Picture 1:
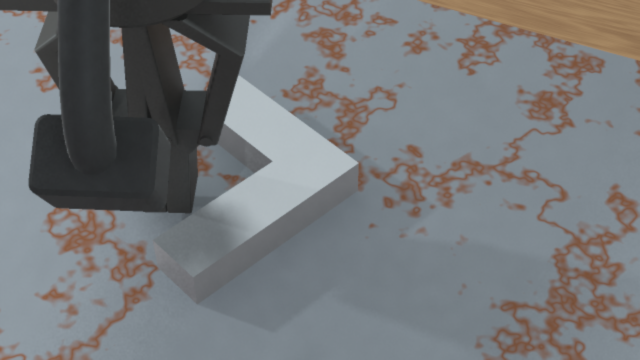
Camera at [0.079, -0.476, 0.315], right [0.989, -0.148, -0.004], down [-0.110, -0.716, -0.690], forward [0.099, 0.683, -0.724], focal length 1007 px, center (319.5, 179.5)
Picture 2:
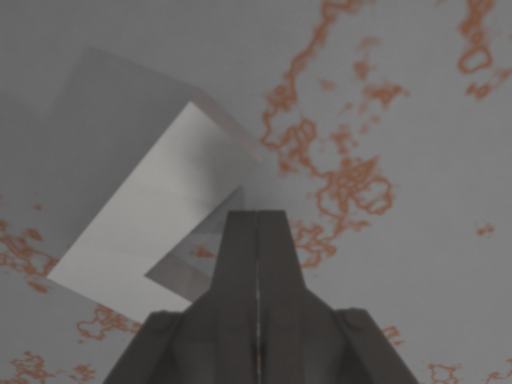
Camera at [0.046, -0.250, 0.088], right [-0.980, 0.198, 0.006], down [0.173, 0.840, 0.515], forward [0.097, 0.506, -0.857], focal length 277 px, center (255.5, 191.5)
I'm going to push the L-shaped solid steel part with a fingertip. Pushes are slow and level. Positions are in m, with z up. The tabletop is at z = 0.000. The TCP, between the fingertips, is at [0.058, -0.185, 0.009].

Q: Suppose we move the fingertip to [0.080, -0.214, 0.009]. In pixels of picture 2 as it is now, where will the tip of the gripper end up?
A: [173, 177]

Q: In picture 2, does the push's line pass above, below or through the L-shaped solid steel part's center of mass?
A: Above it

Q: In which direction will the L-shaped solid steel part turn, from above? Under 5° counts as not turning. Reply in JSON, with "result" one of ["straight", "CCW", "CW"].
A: {"result": "CCW"}

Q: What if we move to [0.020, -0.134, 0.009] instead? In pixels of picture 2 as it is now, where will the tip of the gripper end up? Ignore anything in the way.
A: [363, 308]
